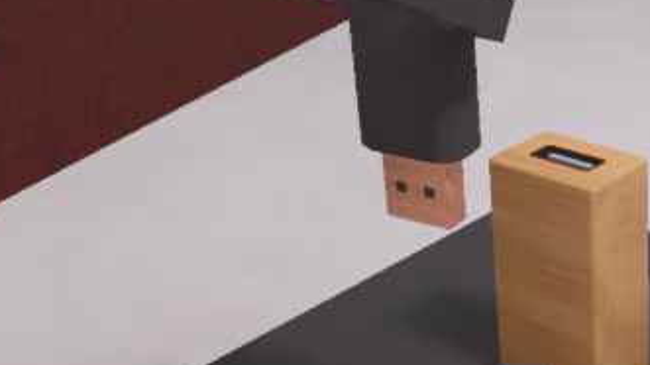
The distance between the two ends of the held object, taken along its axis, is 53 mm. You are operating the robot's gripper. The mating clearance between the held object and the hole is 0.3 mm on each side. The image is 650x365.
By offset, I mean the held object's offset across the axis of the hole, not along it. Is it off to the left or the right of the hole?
left

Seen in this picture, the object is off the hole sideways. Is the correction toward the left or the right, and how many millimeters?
Toward the right, 23.9 mm

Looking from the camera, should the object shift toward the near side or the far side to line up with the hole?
Far side

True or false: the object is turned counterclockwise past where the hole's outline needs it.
True

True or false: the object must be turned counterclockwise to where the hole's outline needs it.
False
